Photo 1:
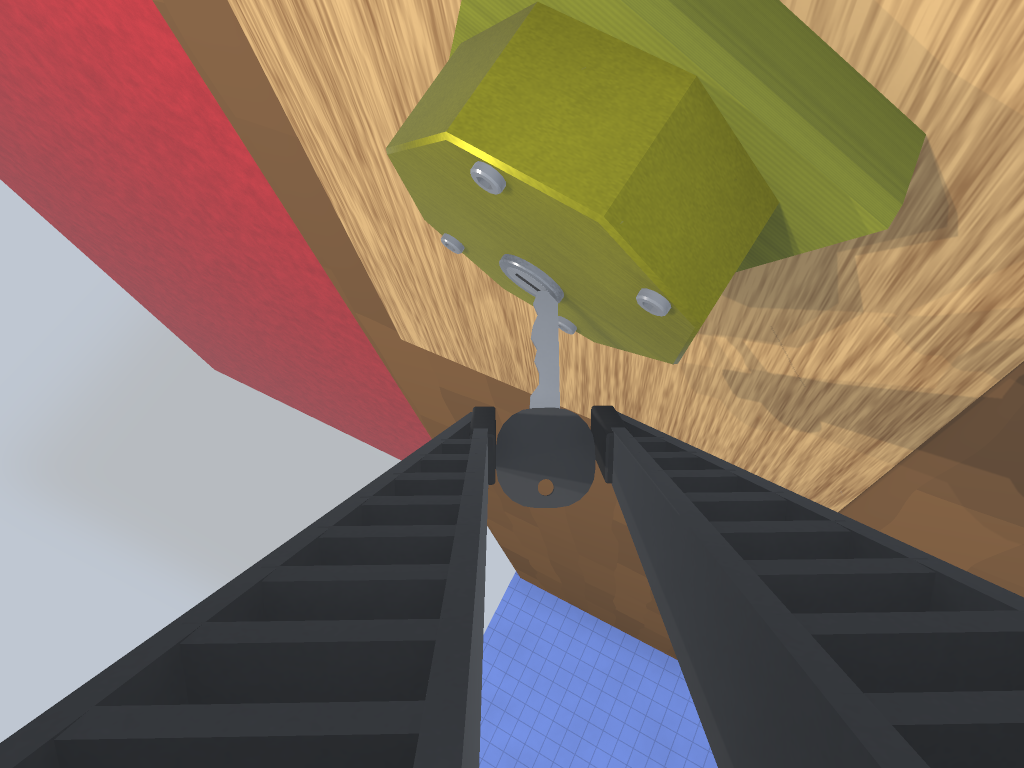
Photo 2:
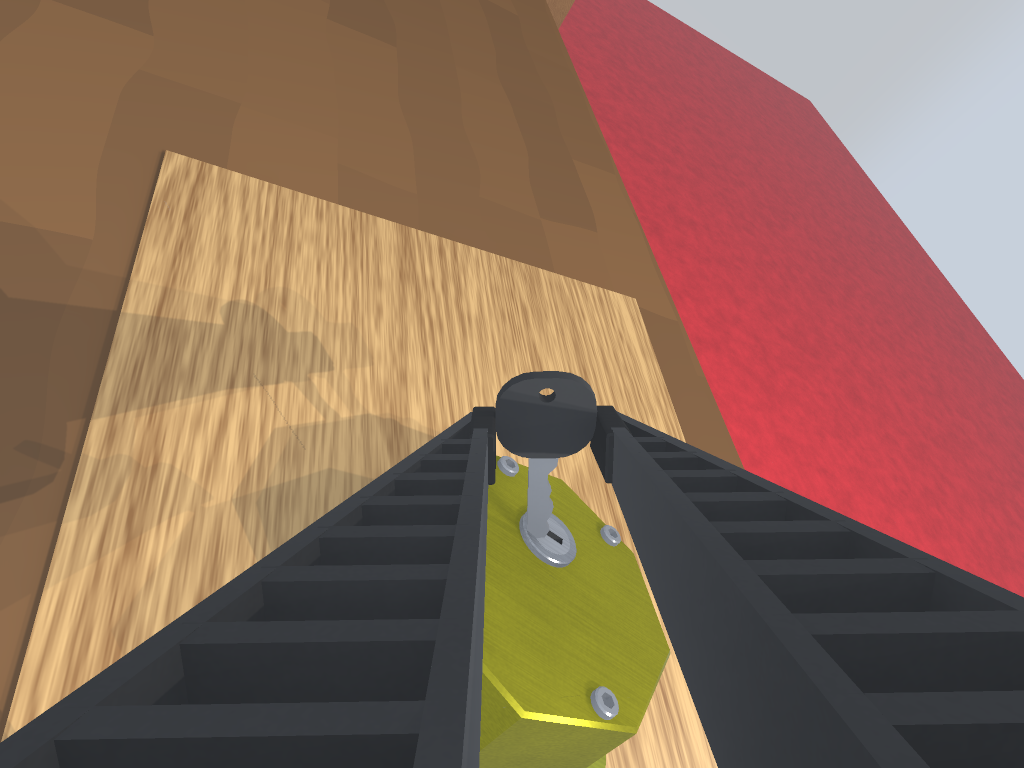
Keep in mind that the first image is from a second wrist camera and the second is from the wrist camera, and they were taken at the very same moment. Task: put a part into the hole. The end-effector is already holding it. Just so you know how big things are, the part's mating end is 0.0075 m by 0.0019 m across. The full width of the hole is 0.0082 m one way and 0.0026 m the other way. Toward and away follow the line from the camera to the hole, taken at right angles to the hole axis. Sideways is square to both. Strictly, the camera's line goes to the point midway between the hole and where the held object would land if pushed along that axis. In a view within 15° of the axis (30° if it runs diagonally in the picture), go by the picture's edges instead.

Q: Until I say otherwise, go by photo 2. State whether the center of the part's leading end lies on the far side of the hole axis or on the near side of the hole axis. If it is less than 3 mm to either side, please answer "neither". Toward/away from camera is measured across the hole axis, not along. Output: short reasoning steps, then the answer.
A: Photo 2: tip at (540, 535), hole at (550, 534)
Photo 1: tip at (542, 292), hole at (528, 283)
Let g be the gap along the axis, d the offset away from photo 2's camera, and s the offset to the right in photo 2
s ≈ -1.9 mm
In photo 2 it looks -2.2 mm out along the axis: 0.83 g + 0.56 d = -2.2
In photo 1 it looks 4.1 mm across the axis (right is positive): -0.47 d - 0.88 s = 4.1
Solving: g = 0.8 mm, d = -5.2 mm
Answer: Near side
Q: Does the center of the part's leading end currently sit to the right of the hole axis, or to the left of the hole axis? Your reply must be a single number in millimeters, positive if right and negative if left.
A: -1.9
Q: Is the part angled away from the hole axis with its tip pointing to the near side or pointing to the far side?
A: Far side
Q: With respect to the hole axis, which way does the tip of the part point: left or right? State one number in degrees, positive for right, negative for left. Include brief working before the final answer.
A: Tip at (540, 535)
50 mm back along its center line: (547, 386)
If it were straight, that would be at (660, 412)
The difference has a component of 95.6 px left
At about 4.27 px/mm, that's 95.6 / 4.27 = 22.4 mm
Its rear end leans asin(22.4 / 50) = 27° that way, so its tip points right
Answer: 27
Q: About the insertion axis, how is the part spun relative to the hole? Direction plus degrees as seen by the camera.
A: CCW 13°
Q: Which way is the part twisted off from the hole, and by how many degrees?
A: Counterclockwise, 13°
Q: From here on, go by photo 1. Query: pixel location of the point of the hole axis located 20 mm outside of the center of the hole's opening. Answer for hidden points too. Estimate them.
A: (485, 347)
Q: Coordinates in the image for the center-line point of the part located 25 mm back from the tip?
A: (544, 391)
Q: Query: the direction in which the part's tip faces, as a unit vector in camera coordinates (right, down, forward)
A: [-0.01, -0.99, 0.12]
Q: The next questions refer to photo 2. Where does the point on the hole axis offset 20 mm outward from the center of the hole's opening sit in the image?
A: (594, 490)
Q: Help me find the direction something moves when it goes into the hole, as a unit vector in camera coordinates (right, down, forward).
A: [-0.56, 0.70, 0.45]
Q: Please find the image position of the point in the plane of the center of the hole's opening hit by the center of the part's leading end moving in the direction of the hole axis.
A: (538, 536)
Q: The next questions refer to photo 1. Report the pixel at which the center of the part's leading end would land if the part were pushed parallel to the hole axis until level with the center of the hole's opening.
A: (544, 289)
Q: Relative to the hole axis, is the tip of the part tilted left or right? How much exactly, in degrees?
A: 33° left
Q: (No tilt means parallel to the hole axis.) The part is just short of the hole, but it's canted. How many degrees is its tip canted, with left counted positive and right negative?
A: +33°
